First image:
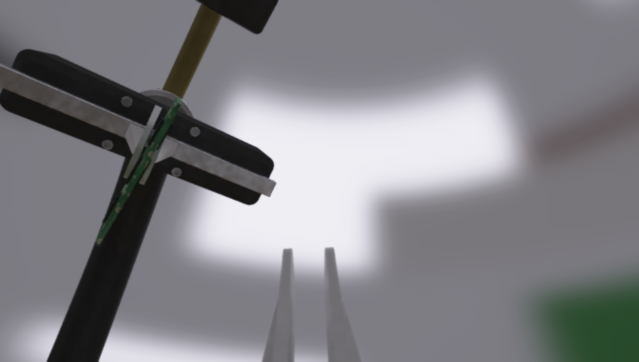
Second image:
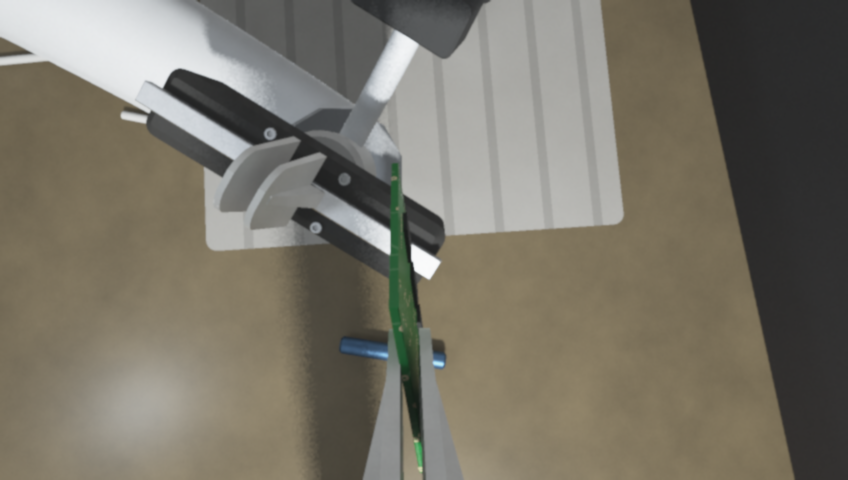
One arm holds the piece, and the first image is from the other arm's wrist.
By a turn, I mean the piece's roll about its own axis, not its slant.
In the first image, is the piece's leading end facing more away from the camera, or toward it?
Toward

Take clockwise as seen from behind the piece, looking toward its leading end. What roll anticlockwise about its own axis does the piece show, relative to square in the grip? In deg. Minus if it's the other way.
5

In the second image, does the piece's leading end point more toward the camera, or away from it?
Away
